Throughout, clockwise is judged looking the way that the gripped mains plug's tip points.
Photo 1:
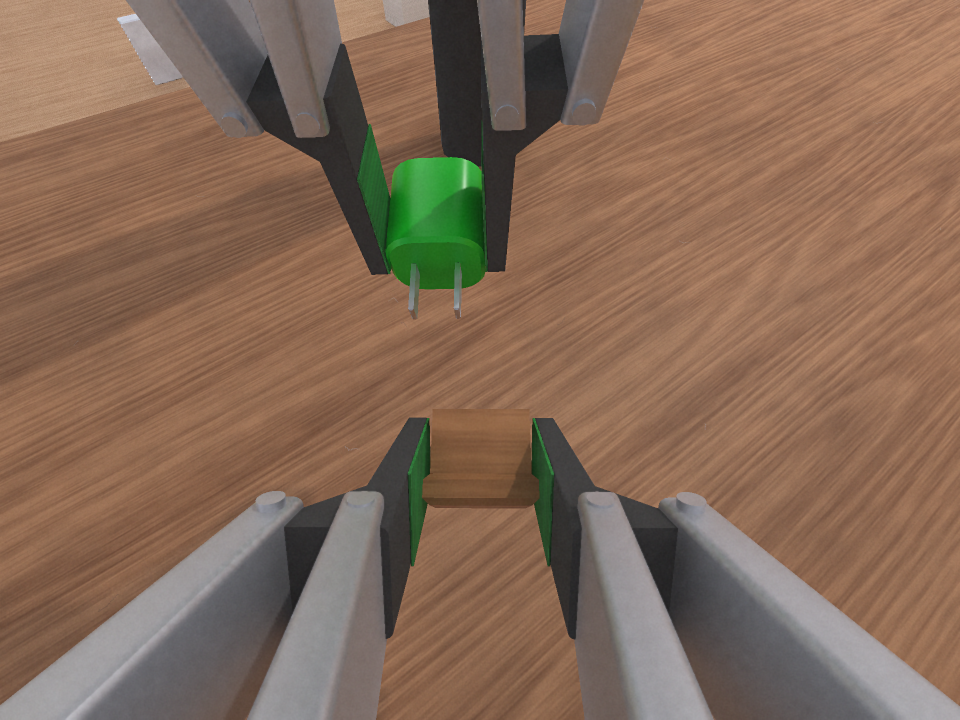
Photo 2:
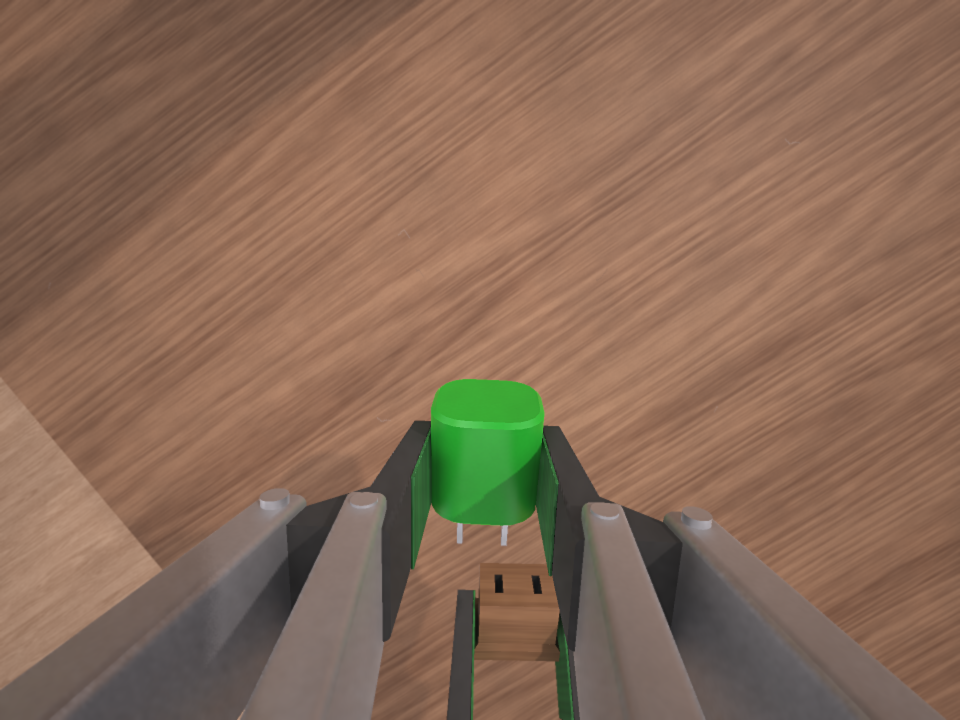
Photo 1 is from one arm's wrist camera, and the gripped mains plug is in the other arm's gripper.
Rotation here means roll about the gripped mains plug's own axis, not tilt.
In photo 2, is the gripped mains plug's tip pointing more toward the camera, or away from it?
away
